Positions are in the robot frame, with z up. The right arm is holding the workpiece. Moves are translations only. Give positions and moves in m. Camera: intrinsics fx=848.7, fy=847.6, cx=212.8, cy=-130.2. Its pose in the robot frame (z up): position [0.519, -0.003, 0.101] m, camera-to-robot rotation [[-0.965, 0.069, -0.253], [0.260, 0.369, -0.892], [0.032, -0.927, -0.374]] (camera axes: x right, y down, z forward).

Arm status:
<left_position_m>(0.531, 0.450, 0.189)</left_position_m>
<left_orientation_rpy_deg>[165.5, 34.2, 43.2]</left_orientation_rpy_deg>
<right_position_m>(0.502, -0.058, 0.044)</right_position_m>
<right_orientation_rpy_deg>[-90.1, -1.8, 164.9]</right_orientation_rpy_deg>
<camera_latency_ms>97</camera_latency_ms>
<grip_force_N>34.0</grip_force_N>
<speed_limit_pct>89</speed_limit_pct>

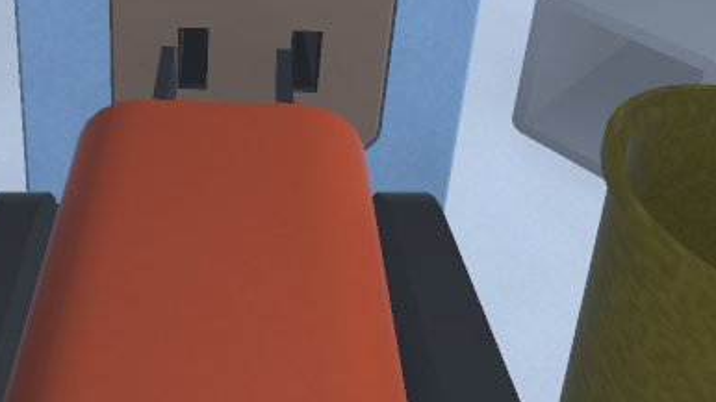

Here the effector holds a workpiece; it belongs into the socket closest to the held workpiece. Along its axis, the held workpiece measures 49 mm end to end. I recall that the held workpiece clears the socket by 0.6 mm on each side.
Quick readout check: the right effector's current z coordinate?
0.044 m
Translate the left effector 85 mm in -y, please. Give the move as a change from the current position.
(0.000, -0.085, 0.000)
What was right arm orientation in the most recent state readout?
[-90.1, -1.8, 164.9]
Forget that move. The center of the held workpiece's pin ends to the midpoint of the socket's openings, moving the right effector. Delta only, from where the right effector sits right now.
(-0.003, 0.000, 0.001)
